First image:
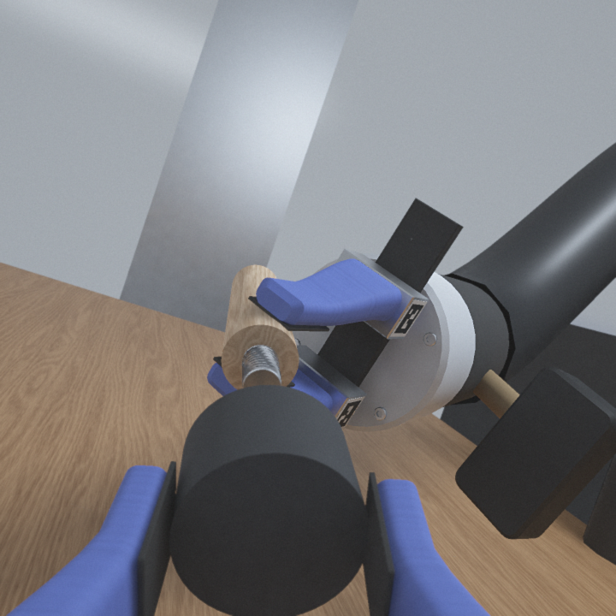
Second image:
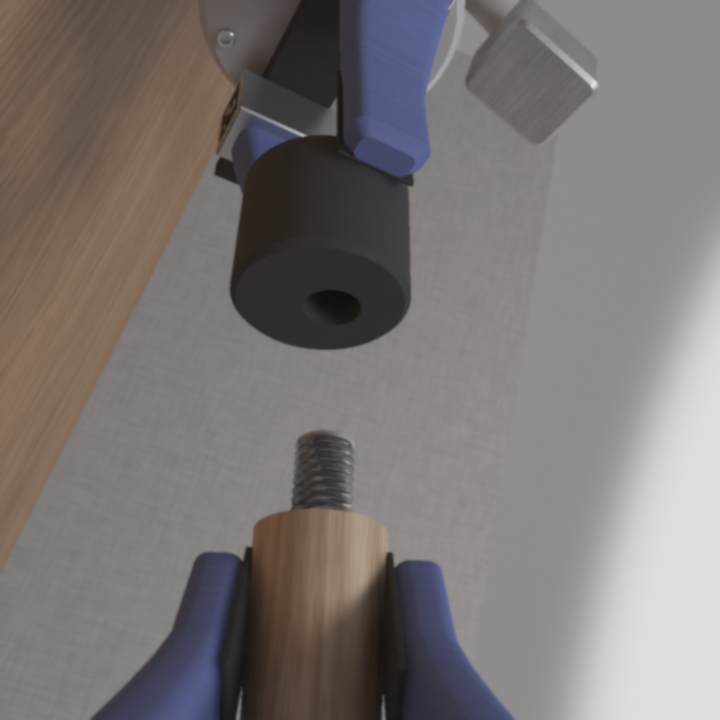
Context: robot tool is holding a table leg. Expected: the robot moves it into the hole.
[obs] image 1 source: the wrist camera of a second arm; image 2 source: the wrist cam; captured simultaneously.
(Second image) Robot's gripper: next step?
It's lined up and straight, so push it straight in.
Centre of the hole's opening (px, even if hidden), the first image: (265, 445)
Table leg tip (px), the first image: (262, 386)
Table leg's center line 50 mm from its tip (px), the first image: (257, 317)
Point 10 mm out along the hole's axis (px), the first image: (264, 421)
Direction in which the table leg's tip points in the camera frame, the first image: [0.09, 0.32, -0.94]
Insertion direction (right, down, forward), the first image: [0.09, 0.32, -0.94]
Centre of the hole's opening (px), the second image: (332, 308)
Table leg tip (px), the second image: (325, 442)
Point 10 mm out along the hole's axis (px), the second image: (329, 353)
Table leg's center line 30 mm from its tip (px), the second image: (315, 630)
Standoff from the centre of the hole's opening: 0.0278 m
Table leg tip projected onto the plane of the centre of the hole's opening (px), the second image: (332, 307)
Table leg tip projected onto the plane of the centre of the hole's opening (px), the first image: (266, 445)
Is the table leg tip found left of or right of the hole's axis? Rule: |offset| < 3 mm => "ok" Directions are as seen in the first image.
ok
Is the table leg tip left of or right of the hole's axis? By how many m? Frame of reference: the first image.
0.0000 m
